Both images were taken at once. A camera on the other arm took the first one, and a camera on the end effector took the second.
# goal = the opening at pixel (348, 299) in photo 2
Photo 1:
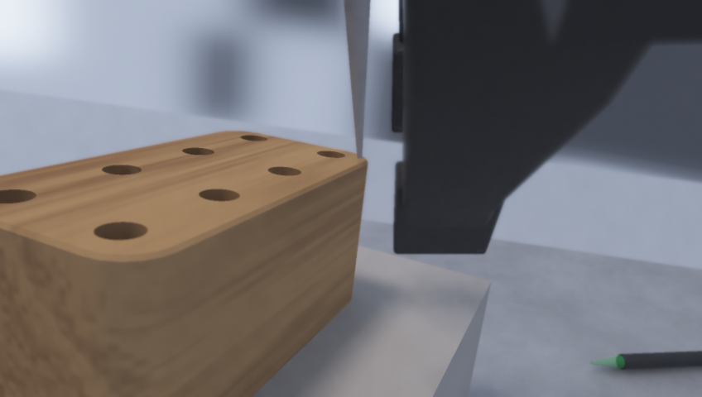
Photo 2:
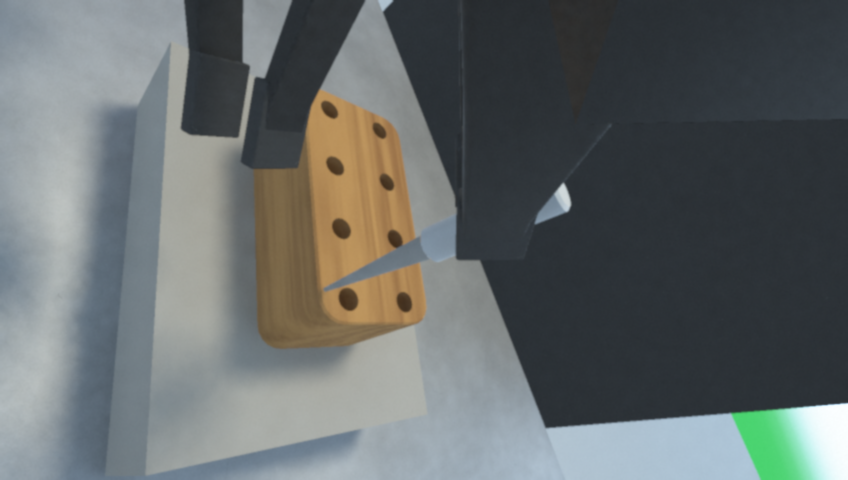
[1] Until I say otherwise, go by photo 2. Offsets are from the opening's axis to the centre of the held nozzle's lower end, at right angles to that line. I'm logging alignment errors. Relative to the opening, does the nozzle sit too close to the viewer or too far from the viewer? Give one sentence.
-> It sits too close to the viewer.

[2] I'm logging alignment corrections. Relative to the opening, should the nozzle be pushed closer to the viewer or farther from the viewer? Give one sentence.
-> It should be pushed farther from the viewer.

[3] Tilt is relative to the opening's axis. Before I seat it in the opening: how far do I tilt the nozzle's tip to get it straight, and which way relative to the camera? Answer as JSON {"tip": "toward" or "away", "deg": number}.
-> {"tip": "away", "deg": 7}

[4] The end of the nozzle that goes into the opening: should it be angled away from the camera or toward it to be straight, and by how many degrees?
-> Away from the camera, 7°

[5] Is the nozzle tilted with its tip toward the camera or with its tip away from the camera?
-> It's tilted 7° with its tip toward the camera.

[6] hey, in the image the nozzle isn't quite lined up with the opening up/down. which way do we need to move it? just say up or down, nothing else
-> down

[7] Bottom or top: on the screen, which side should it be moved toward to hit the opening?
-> bottom
